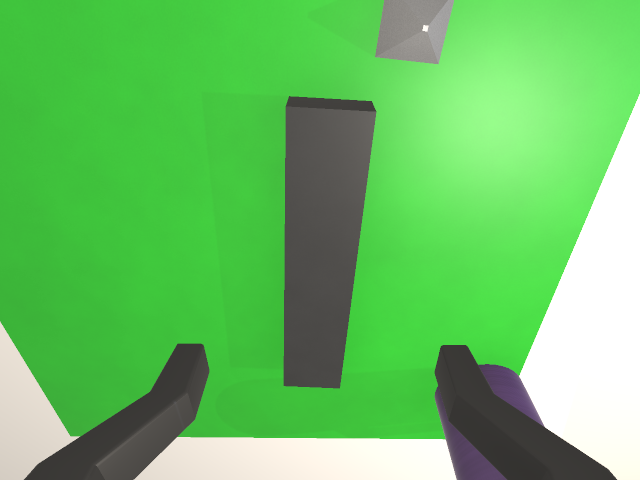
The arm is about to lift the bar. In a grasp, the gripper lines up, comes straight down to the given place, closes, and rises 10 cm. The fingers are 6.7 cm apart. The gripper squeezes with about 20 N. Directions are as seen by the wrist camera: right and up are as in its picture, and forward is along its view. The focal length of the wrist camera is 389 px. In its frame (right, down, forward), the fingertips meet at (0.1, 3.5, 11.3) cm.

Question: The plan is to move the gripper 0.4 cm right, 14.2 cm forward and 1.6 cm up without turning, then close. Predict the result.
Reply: It's held firmly, and lifts cleanly.

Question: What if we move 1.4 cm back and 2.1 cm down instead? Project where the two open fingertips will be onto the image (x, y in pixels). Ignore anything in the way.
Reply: (191, 455) and (453, 457)

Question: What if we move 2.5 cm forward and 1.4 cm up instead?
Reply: (227, 297) and (415, 298)

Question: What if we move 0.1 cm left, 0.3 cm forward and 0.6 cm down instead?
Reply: (205, 377) and (430, 378)

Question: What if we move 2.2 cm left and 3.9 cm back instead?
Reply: (28, 421) and (381, 424)

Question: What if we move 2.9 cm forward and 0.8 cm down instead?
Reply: (229, 356) and (413, 357)

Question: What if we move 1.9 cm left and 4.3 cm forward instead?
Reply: (191, 325) and (357, 326)

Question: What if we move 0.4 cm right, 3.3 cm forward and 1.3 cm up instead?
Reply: (244, 296) and (422, 297)

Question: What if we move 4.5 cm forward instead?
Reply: (239, 324) and (403, 325)
